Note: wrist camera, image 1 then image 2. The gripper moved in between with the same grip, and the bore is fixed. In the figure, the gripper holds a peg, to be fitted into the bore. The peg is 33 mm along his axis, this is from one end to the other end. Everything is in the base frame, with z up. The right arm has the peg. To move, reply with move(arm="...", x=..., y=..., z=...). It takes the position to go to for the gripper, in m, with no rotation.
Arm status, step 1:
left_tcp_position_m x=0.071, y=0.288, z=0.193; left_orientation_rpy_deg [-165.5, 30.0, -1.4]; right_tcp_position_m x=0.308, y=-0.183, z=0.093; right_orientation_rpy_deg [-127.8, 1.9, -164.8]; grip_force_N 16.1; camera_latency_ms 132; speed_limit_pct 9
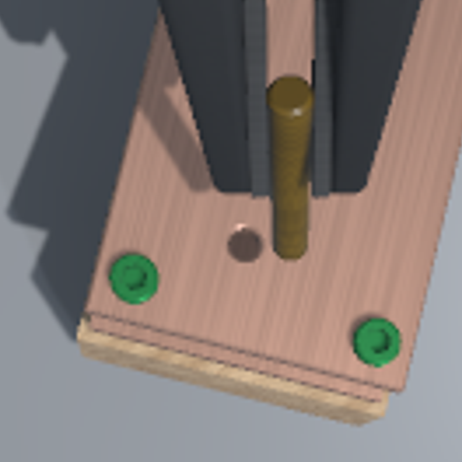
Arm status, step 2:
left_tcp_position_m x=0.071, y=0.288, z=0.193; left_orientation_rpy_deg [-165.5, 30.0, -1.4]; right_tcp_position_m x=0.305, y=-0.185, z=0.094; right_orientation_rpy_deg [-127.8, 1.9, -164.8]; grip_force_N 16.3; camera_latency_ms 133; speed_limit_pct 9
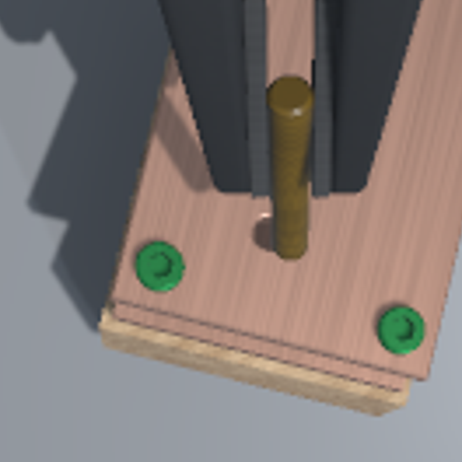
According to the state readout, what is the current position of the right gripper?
x=0.305, y=-0.185, z=0.094
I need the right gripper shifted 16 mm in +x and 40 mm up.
move(arm="right", x=0.321, y=-0.185, z=0.134)
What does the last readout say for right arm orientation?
[-127.8, 1.9, -164.8]
